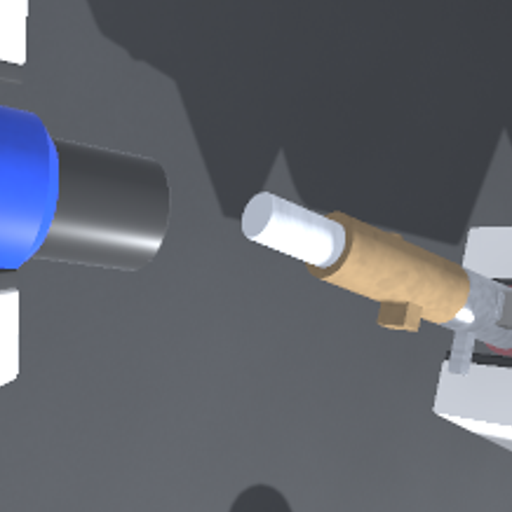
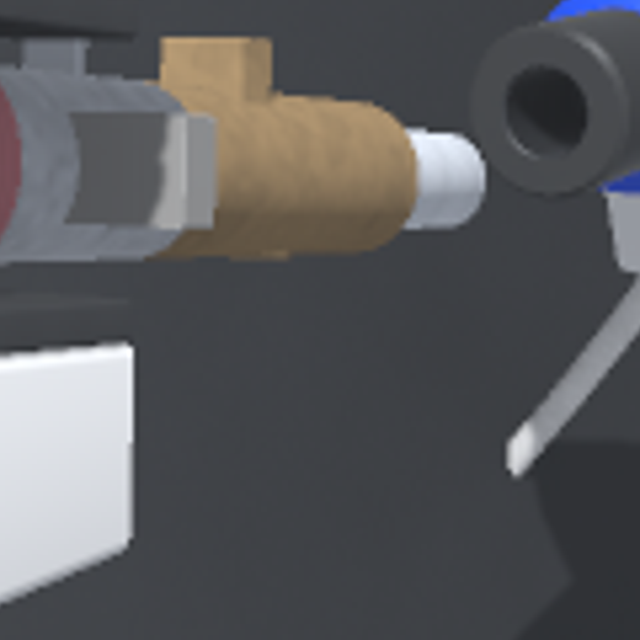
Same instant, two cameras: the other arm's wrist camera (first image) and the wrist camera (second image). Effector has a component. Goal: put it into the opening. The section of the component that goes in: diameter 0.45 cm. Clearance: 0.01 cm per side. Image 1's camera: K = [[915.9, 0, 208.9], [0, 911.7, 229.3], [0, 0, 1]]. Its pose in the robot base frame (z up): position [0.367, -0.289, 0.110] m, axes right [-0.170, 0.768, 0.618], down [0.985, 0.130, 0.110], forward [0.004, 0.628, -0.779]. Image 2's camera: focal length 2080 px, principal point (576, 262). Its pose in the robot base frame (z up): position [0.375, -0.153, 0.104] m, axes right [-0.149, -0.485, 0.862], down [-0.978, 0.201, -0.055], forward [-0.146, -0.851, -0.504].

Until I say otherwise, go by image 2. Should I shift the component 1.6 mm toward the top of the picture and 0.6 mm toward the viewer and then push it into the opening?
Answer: No. Swing the component's back end 10 degrees toward the bottom of the picture and 3 degrees away from the viewer, pivoting on its leading end. Then make that move, and guide it straight in.
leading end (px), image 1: (256, 214)
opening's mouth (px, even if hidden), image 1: (143, 214)
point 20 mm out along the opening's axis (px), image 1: (327, 246)
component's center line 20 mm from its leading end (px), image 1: (409, 278)
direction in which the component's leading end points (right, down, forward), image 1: [-0.79, -0.31, -0.52]
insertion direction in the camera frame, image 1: [-0.82, -0.14, -0.55]
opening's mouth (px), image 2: (544, 113)
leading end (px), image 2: (445, 180)
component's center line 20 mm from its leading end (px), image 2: (209, 172)
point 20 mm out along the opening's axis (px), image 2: (355, 172)
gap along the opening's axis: 11.5 mm
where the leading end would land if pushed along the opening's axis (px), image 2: (545, 145)
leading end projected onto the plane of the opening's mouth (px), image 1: (145, 194)
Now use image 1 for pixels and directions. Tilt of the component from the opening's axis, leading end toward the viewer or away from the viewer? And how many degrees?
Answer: 1 degree away
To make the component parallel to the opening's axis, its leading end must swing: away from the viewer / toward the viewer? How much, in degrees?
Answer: 1 degree toward
